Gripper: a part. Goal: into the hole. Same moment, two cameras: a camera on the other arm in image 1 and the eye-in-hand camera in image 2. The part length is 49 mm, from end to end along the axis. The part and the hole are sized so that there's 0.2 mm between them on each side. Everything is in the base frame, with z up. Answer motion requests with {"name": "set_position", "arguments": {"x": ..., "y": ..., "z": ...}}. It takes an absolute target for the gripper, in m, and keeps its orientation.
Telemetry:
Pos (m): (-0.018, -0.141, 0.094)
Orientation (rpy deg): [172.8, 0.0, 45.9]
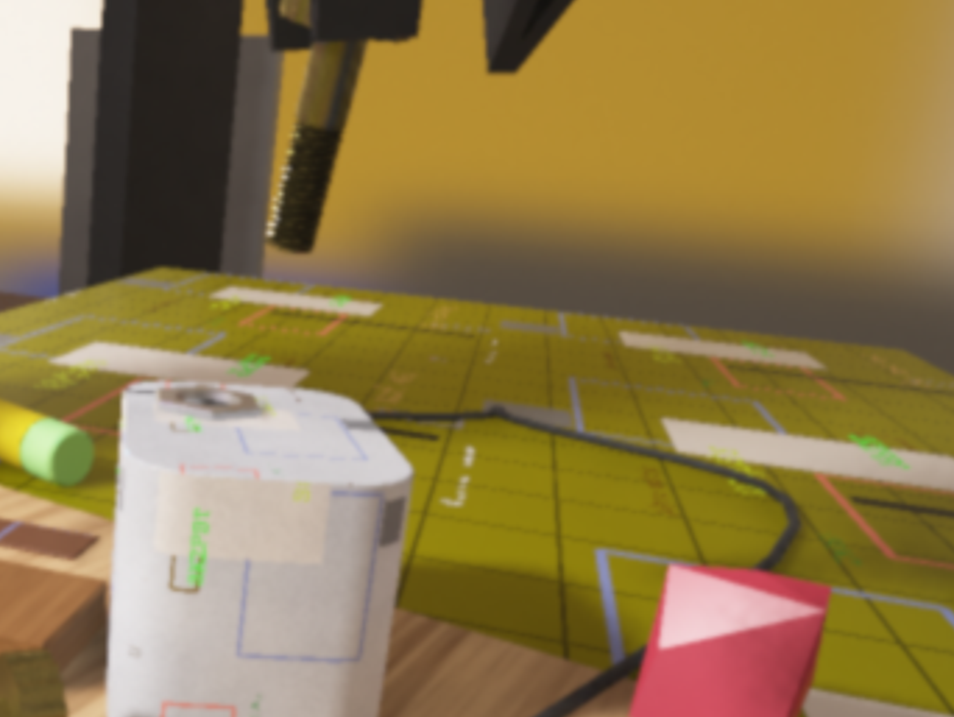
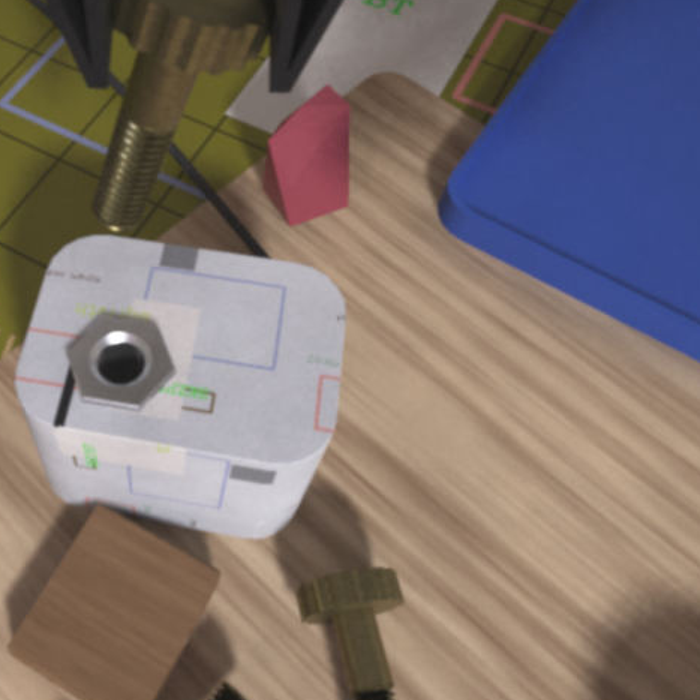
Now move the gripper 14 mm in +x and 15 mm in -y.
{"name": "set_position", "arguments": {"x": -0.004, "y": -0.156, "z": 0.094}}

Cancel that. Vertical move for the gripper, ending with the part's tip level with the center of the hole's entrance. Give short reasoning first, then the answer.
Now at (-0.018, -0.141, 0.094)
Move by (0.000, 0.000, -0.031)
x: -0.018 + 0.000 = -0.018
y: -0.141 + 0.000 = -0.141
z: 0.094 - 0.031 = 0.063
=> {"name": "set_position", "arguments": {"x": -0.018, "y": -0.141, "z": 0.063}}
